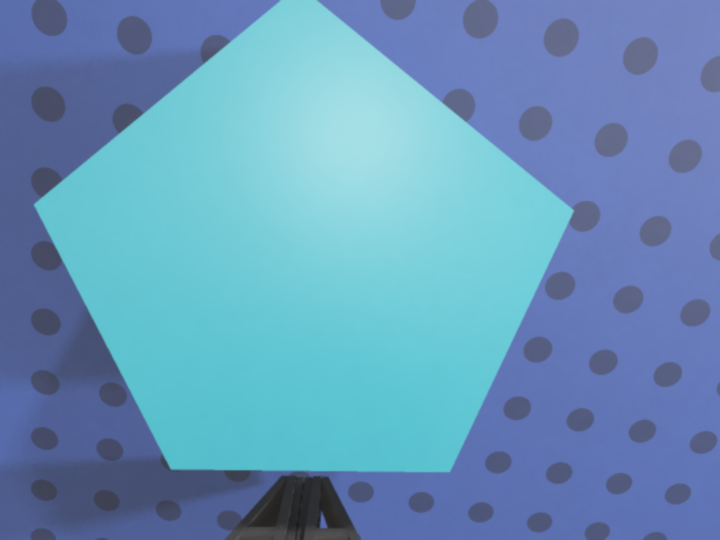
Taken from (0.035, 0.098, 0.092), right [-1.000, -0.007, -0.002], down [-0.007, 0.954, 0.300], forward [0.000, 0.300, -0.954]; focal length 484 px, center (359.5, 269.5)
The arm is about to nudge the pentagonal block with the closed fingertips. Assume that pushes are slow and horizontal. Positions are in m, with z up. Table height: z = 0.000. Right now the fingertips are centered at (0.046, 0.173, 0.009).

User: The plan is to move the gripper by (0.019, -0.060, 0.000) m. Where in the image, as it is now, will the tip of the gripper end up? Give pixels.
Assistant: (185, 207)

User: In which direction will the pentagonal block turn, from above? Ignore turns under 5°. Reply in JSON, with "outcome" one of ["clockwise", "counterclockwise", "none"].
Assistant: {"outcome": "clockwise"}
